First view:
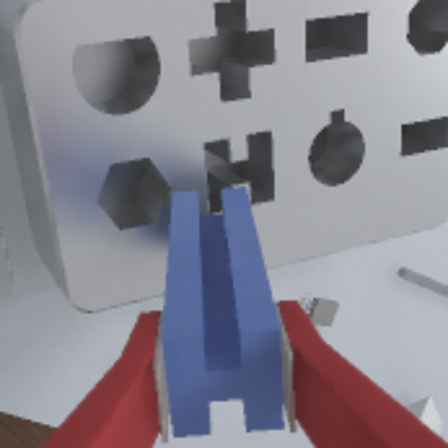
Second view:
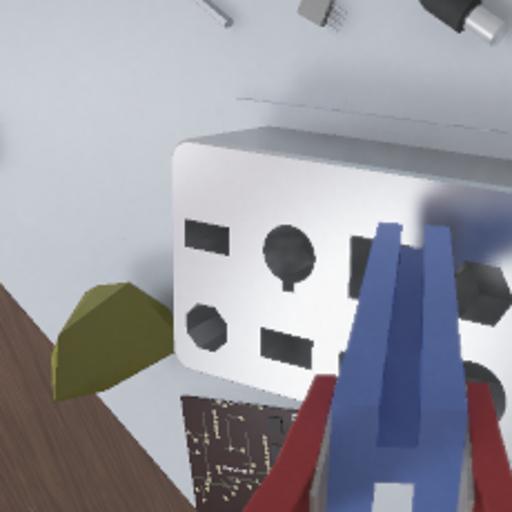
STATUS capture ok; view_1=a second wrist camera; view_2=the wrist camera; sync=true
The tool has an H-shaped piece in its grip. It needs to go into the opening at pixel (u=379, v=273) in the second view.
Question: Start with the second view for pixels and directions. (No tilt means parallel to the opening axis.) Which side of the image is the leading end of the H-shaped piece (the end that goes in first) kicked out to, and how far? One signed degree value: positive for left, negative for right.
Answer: 21°
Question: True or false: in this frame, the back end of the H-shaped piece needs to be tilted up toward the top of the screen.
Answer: True
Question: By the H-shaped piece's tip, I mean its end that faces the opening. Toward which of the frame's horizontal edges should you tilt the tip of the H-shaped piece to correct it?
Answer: Toward the bottom edge
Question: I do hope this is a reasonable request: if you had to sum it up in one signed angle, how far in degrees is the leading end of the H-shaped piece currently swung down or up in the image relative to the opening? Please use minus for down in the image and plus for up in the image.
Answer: +3°
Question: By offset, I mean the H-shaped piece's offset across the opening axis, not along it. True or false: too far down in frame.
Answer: False
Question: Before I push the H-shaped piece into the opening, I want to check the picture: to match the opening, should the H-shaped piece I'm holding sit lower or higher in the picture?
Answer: lower
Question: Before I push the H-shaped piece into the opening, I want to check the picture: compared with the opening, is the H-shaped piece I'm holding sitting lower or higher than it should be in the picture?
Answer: higher
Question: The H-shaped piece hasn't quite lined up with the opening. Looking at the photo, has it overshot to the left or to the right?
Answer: It has overshot to the right.
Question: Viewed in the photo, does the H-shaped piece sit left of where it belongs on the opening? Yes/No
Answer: No
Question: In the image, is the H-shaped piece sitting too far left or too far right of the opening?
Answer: Right
